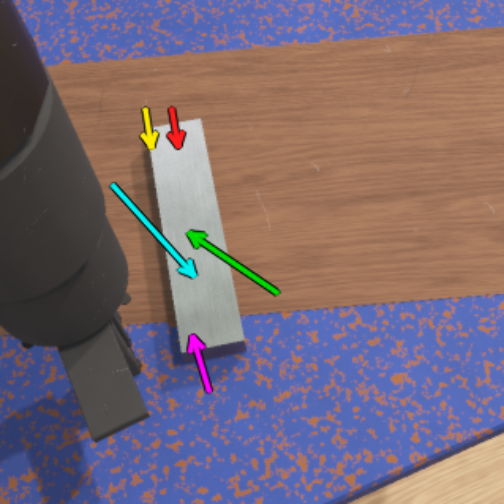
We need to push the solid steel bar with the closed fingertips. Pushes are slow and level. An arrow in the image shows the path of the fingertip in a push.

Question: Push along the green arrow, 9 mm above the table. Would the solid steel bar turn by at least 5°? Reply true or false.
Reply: true
